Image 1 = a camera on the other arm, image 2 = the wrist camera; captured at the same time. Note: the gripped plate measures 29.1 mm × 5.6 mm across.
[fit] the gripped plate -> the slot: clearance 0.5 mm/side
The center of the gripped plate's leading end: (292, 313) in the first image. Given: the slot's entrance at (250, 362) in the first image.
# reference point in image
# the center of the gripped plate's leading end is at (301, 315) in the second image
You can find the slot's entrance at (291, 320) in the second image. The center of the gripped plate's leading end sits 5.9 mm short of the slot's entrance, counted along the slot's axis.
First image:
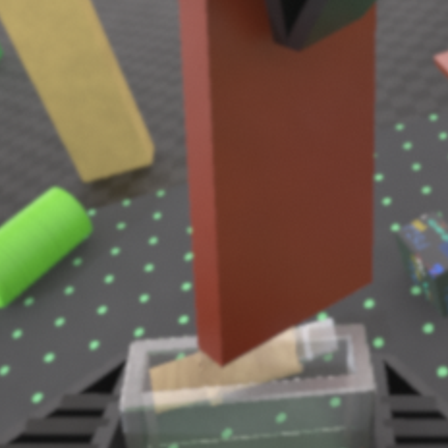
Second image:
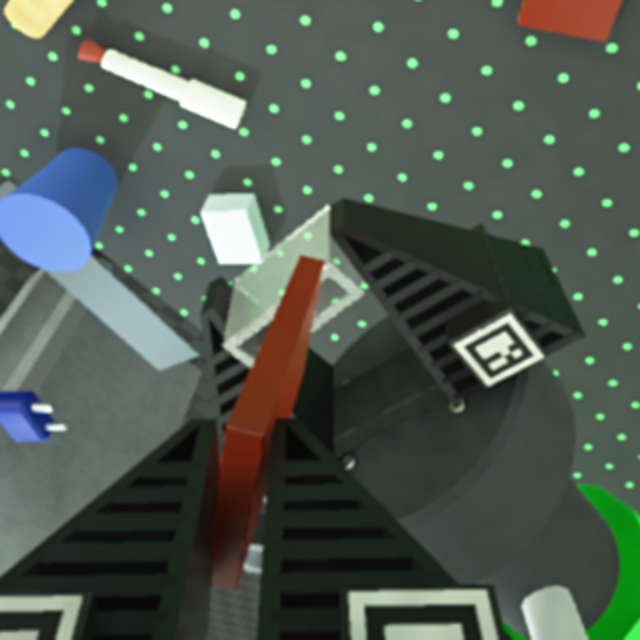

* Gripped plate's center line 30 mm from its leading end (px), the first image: (288, 119)
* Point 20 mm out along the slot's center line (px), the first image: (246, 258)
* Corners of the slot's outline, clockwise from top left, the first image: (147, 352), (349, 337), (355, 373), (141, 391)
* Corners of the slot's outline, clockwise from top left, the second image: (237, 346), (329, 276), (348, 293), (256, 362)
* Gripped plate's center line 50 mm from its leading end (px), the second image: (244, 476)
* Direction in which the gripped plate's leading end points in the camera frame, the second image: [0.16, -0.26, 0.95]
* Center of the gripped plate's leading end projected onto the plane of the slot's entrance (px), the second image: (302, 298)
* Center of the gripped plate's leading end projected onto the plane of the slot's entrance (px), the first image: (292, 342)
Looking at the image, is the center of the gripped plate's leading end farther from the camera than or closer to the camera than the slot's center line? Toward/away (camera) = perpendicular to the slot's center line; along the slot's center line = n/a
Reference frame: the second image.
Closer
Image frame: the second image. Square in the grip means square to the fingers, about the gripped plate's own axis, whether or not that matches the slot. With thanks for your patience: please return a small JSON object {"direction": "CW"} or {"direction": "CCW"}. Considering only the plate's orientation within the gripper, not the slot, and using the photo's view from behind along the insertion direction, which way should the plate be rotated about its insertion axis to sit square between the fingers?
{"direction": "CCW"}
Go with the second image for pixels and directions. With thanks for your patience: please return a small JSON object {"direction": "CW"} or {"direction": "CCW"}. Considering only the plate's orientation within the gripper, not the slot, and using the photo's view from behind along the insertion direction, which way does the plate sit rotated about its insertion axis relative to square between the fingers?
{"direction": "CW"}
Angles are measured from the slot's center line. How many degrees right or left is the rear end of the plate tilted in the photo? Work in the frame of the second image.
9.5° left.
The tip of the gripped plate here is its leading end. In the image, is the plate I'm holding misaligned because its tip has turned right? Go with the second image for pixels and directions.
Yes
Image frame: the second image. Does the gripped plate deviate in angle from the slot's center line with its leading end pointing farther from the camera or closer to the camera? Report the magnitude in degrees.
Farther, 9.4 degrees
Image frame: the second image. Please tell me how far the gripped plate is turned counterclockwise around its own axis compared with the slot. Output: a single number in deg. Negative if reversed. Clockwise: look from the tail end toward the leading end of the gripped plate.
37.8
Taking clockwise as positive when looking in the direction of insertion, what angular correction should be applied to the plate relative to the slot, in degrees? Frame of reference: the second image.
37.8°
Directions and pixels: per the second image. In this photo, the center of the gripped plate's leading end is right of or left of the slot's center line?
Right
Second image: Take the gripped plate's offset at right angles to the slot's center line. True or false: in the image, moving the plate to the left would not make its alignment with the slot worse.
True
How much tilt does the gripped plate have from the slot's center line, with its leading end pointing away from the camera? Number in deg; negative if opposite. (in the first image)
-13.3
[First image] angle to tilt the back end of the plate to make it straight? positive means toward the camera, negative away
+13.3°
